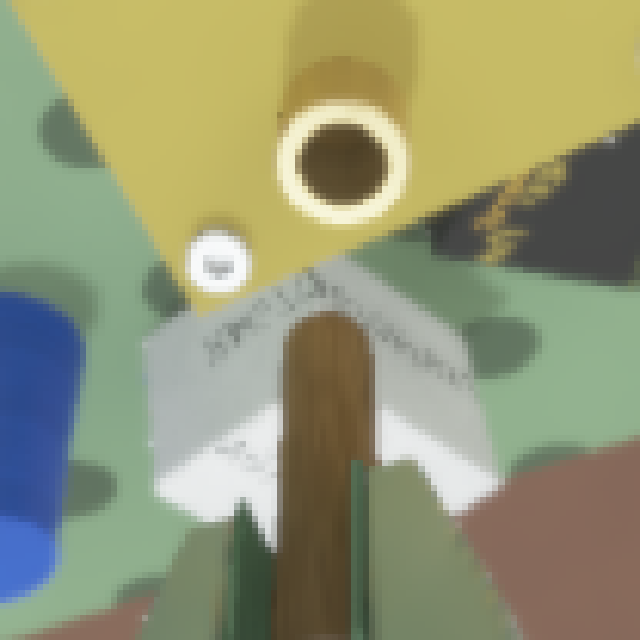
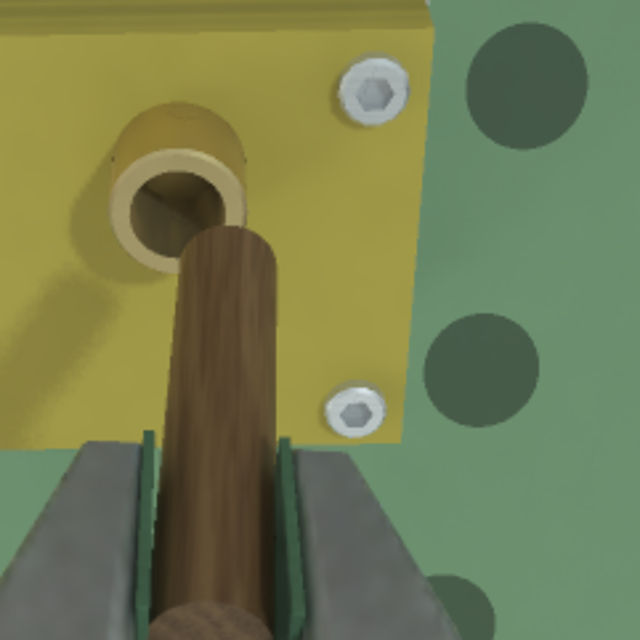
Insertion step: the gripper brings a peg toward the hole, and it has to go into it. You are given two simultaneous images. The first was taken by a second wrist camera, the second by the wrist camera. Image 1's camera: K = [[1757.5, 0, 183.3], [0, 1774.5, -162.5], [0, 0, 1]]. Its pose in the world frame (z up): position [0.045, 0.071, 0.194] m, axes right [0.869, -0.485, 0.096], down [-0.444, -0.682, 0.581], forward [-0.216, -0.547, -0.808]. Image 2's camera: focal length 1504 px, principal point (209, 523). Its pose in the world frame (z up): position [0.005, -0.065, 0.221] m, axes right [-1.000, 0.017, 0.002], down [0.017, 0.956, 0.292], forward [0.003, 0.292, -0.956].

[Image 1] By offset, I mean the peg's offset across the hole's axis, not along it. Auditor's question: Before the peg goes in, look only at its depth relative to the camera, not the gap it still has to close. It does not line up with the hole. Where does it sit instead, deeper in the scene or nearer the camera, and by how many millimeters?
Deeper in the scene, 7.5 mm
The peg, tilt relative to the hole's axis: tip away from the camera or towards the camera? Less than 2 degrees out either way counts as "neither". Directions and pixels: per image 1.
away
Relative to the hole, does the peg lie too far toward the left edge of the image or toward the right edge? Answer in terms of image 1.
It lies too far toward the left edge.
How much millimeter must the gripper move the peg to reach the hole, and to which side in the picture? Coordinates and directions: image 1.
0.9 mm to the right
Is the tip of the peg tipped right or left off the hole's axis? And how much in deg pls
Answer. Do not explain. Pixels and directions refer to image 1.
left, 1 degree
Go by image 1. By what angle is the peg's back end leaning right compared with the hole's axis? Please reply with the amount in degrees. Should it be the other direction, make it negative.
1
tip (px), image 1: (327, 353)
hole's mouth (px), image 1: (342, 164)
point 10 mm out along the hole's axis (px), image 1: (341, 215)
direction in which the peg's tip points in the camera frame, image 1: [0.08, -0.22, 0.97]
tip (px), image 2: (228, 268)
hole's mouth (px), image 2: (177, 215)
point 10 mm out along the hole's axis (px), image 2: (176, 268)
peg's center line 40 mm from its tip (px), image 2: (210, 620)
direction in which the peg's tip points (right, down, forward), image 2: [0.04, -0.66, 0.75]
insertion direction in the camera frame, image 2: [-0.01, -0.63, 0.77]
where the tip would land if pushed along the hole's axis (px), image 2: (224, 154)
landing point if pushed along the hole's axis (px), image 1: (331, 234)
